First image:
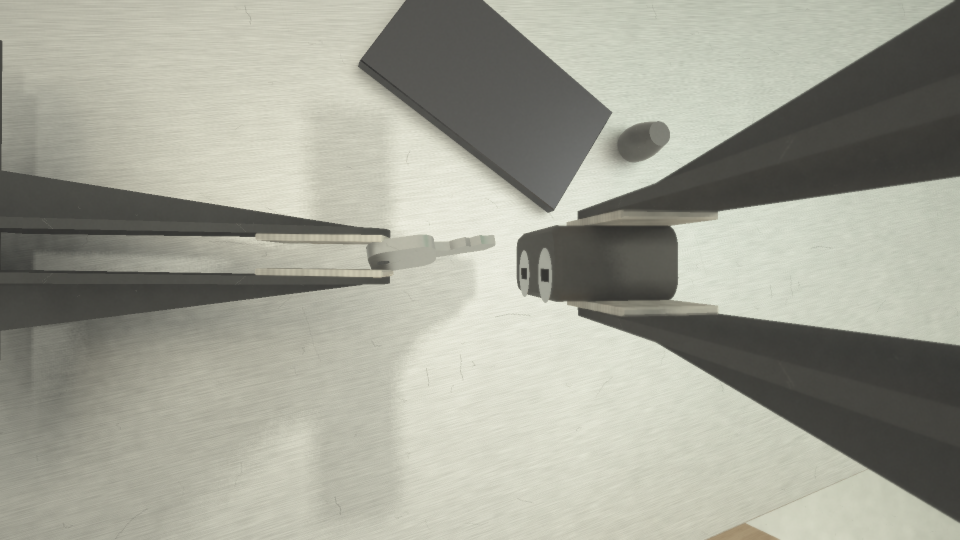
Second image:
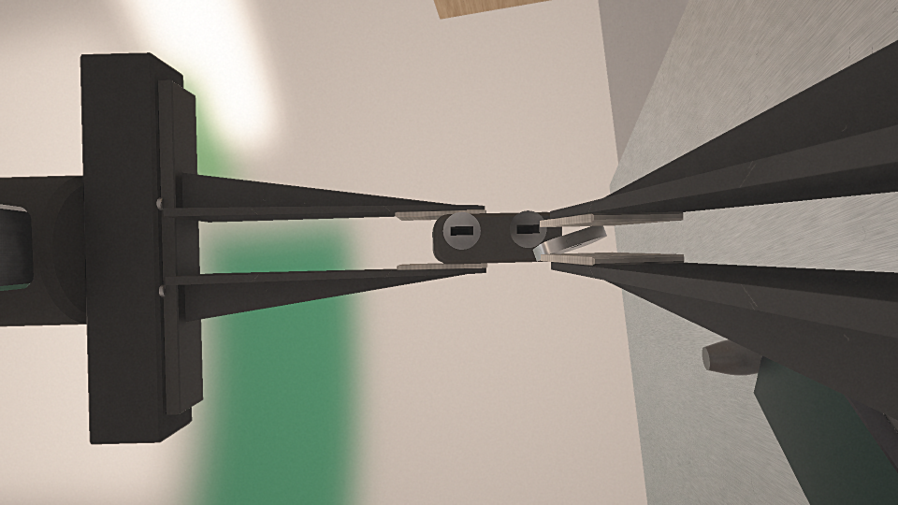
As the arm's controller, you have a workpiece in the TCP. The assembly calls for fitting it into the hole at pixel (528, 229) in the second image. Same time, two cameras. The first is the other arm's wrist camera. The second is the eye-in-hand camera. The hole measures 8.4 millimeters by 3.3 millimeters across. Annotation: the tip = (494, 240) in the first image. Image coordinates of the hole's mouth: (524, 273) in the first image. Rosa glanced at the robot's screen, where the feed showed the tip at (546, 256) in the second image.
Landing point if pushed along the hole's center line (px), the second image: (541, 255)
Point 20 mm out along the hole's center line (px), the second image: (540, 226)
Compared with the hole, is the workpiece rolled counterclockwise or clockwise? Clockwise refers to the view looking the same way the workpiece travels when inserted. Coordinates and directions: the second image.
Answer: Counterclockwise
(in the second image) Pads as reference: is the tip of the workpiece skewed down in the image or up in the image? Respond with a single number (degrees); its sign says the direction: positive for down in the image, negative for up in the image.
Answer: +9.4
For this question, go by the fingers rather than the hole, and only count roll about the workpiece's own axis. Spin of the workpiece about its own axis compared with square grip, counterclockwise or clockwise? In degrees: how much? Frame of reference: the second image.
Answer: Counterclockwise, 16.4°
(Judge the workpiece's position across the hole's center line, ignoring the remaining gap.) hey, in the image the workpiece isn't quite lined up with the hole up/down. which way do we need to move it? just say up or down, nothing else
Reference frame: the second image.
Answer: up
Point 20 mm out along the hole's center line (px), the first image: (457, 274)
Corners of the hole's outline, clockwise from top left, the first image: (521, 268), (527, 268), (527, 279), (521, 278)
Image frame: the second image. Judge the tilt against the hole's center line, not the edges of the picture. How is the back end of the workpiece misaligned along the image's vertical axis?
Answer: Tilted up
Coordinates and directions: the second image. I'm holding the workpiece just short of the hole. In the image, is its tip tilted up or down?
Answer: Down
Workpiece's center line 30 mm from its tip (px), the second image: (570, 242)
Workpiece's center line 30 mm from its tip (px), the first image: (395, 254)
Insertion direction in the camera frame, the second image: [-0.05, 0.00, 1.00]
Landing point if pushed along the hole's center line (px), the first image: (520, 240)
